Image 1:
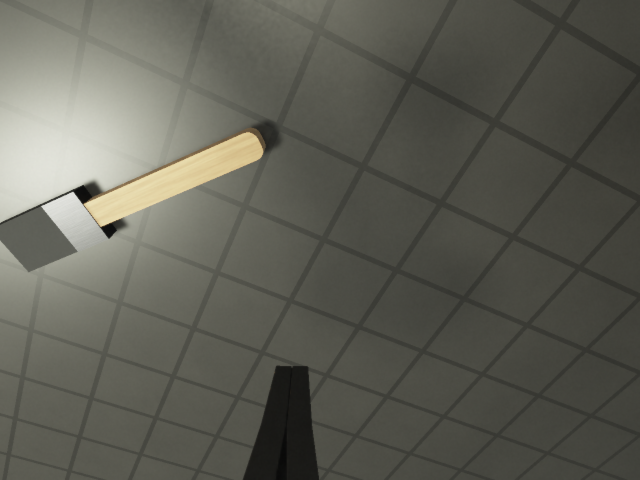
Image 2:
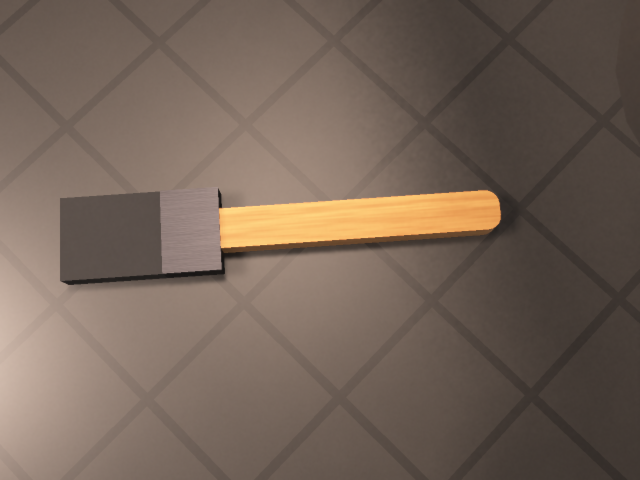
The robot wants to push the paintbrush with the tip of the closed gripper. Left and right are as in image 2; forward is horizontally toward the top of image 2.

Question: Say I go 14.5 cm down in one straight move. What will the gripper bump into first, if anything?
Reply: Nothing
